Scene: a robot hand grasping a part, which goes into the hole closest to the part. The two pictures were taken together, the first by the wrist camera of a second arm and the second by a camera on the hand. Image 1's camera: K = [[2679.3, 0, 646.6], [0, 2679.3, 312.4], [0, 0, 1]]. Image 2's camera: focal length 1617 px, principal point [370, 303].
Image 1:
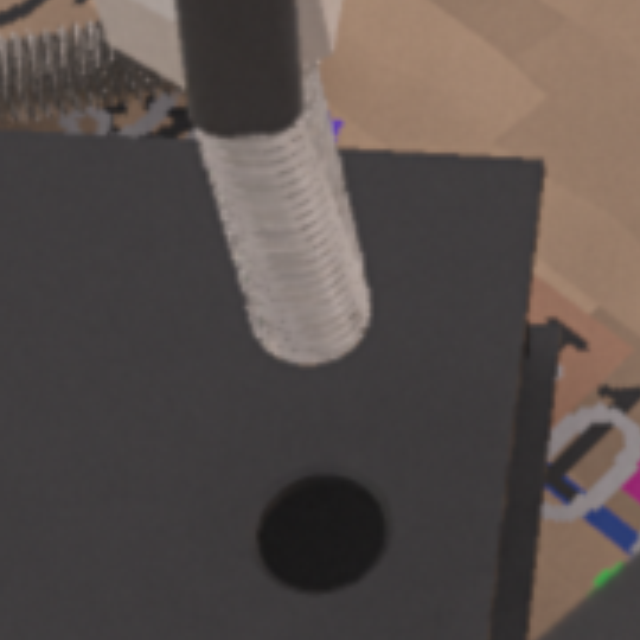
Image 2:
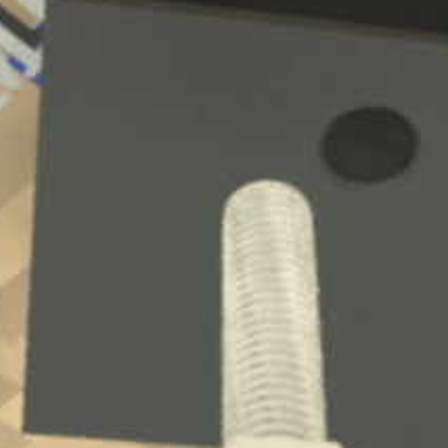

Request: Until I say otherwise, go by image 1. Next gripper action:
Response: Move the part 4.9 mm left and 14.3 mm towards the camera. Then guide it straight in.
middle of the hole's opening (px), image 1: [320, 528]
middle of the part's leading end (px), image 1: [312, 315]
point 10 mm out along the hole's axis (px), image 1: [307, 484]
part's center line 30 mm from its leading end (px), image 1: [269, 147]
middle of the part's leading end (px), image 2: [267, 214]
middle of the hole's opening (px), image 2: [370, 149]
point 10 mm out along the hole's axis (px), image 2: [375, 190]
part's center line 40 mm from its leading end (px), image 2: [274, 422]
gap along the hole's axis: 17.3 mm
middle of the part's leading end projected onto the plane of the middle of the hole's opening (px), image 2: [265, 142]
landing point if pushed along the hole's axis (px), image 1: [333, 399]
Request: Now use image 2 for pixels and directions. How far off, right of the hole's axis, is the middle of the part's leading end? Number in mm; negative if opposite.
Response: -14.9
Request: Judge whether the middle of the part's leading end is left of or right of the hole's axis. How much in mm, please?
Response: left, 14.9 mm
